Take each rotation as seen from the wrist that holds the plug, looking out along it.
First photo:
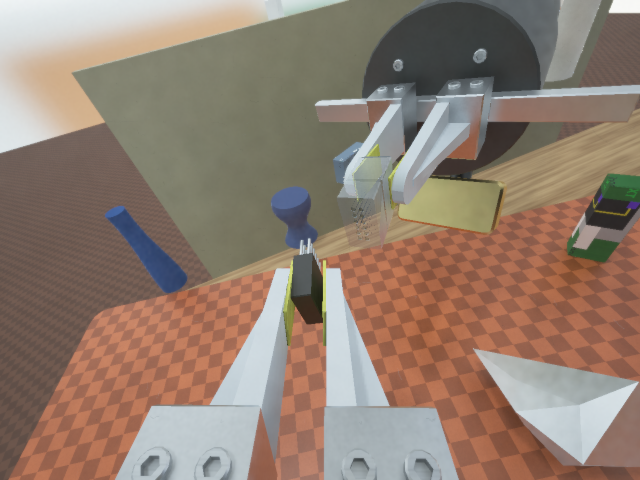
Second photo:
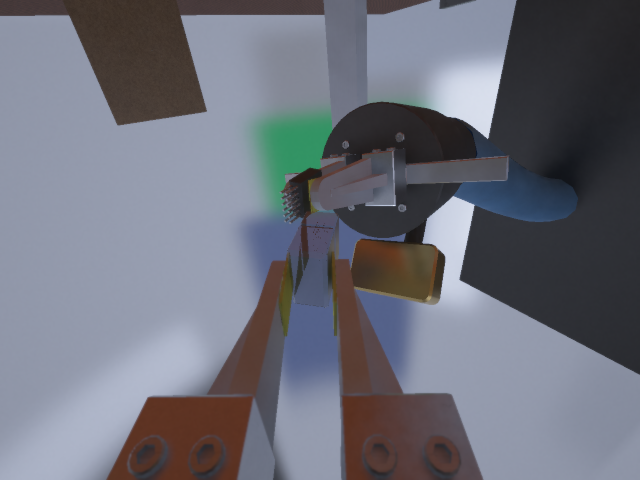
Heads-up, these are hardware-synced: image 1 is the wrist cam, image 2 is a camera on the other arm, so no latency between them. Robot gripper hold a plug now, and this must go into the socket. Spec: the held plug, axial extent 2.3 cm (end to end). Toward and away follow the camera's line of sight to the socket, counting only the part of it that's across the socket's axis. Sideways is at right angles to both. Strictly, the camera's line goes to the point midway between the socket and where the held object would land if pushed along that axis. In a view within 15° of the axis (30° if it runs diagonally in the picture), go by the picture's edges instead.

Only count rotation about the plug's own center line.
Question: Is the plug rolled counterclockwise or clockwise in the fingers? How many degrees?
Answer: 14° counterclockwise
